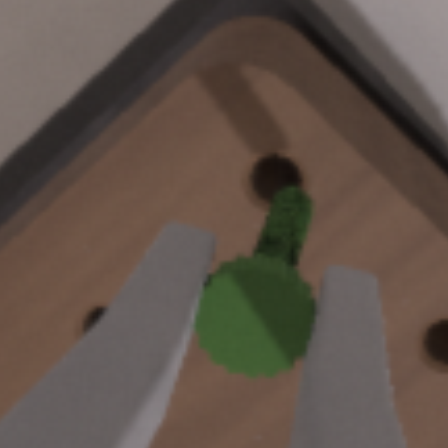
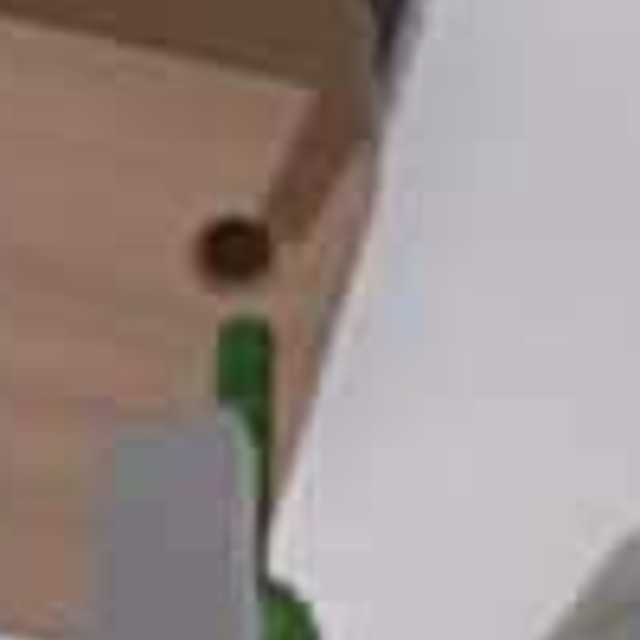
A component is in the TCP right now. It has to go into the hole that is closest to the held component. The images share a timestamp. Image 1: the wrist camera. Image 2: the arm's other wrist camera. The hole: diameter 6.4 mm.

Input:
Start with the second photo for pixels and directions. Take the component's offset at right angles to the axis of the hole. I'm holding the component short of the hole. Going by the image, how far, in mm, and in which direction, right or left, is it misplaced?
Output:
1.2 mm, right
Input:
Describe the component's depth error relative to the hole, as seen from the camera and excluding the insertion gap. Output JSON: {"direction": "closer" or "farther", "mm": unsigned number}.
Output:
{"direction": "farther", "mm": 2.5}
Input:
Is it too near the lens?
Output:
No
